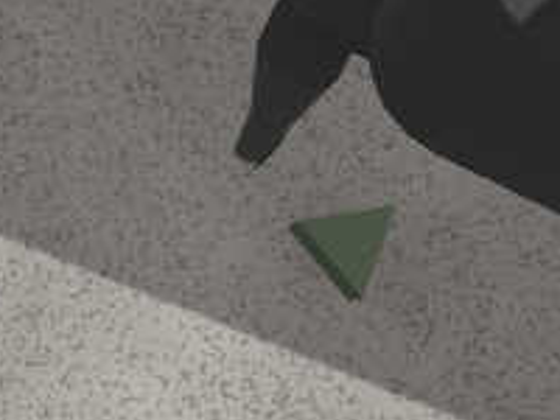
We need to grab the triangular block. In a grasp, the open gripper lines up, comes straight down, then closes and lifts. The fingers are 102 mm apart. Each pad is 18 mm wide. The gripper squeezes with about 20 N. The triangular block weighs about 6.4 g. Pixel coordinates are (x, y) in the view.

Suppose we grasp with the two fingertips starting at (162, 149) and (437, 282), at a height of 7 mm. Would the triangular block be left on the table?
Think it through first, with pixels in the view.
Way in: clear.
The fingers overlap it by 8 mm from their tips.
Width at the pads: 28 mm
Once gripped, the pads press on it head-on.
Weight: about 6.4 g
Center of mass: (345, 243), 3 mm horizontally from the middle of where it's gripped
The pads can hold that.
Answer: No
